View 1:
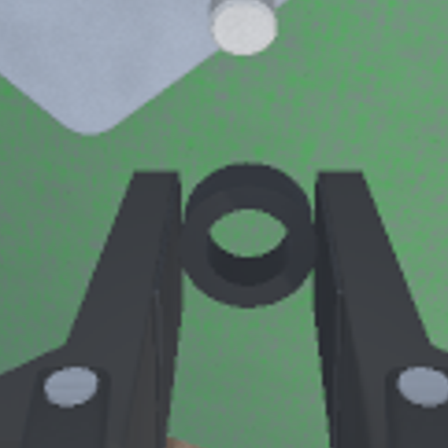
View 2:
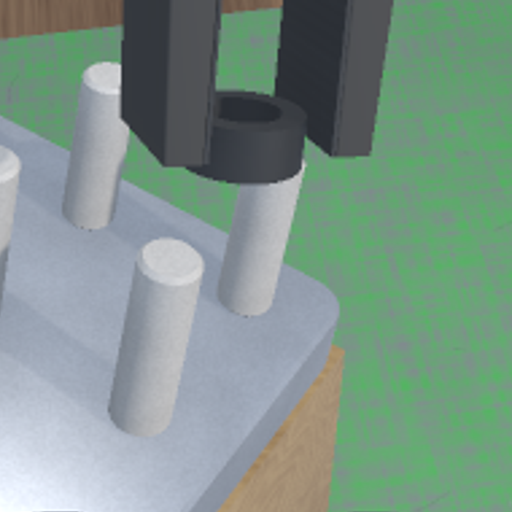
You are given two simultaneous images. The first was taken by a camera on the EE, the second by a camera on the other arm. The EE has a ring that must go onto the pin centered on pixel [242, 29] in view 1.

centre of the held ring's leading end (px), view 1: (248, 220)
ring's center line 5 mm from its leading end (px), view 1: (248, 236)
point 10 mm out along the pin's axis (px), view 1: (241, 61)
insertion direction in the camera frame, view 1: [0.01, -0.53, 0.85]
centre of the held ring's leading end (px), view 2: (238, 161)
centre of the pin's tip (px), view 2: (171, 257)
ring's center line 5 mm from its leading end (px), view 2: (241, 130)
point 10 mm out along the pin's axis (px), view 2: (180, 211)
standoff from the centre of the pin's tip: 31.4 mm
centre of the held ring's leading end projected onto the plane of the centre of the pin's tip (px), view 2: (204, 317)
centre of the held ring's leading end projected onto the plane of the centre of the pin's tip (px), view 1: (249, 99)
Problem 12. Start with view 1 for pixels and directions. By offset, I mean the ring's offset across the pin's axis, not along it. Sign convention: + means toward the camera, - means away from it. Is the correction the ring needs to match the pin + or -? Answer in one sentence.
The correction is +.
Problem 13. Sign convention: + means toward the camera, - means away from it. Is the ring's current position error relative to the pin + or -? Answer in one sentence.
The error is -.
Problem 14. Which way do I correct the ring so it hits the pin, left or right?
left
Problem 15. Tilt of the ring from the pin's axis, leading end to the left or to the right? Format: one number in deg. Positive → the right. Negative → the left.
0
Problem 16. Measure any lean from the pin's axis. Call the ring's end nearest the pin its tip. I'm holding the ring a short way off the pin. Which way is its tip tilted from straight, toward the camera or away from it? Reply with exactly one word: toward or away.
away
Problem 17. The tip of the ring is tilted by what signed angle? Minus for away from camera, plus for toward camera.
-16°
